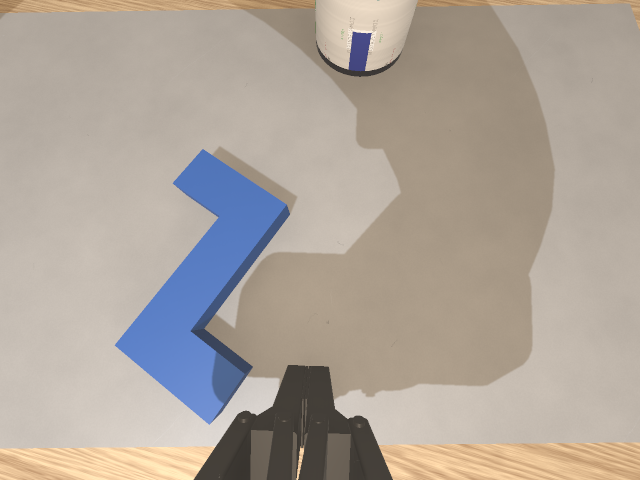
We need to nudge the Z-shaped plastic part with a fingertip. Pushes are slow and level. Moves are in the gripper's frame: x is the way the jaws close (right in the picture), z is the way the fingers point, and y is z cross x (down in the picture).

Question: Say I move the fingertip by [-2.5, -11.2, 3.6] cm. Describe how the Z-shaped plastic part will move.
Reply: It slides, and turns counterclockwise by about 15° (seen from above).

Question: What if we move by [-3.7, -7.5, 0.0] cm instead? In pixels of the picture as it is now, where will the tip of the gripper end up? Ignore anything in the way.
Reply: [240, 244]
